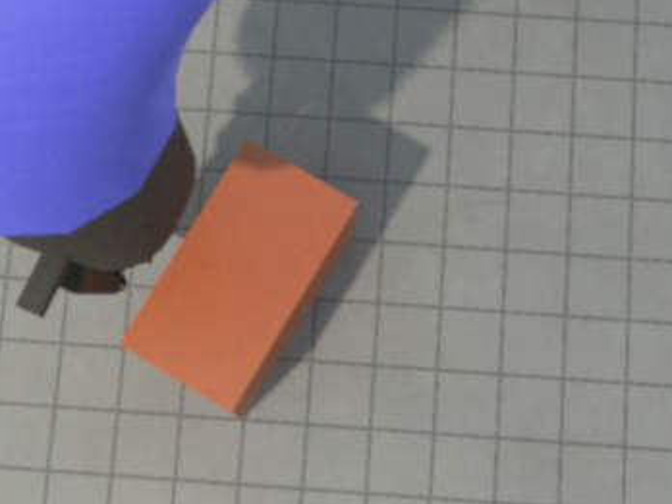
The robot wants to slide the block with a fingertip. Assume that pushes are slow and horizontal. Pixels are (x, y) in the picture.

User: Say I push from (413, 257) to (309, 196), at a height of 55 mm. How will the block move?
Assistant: It slides, and turns counterclockwise by about 20° (seen from above).
